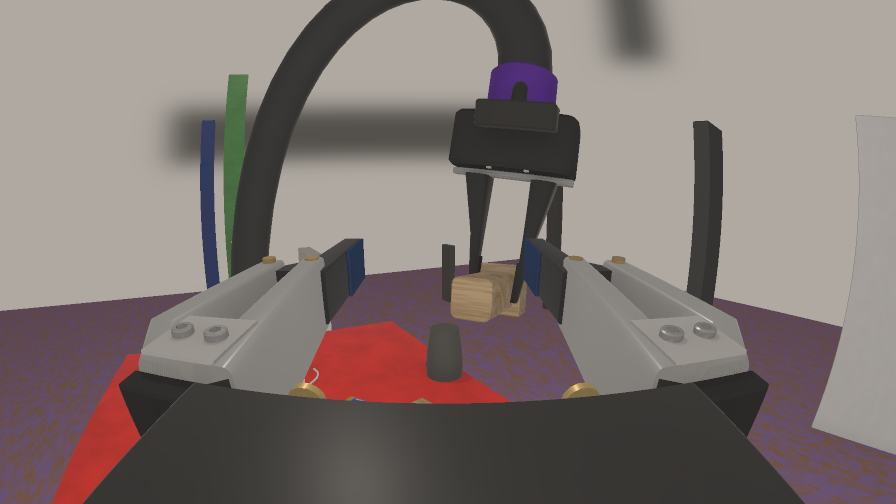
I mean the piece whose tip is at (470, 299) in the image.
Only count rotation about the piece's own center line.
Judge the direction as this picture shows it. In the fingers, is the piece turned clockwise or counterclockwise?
counterclockwise
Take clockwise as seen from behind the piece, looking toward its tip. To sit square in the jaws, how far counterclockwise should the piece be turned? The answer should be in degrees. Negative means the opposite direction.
+6
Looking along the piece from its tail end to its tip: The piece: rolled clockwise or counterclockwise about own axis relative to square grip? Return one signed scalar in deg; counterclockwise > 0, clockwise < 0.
-6
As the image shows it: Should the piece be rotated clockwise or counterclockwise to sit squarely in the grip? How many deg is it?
6° clockwise
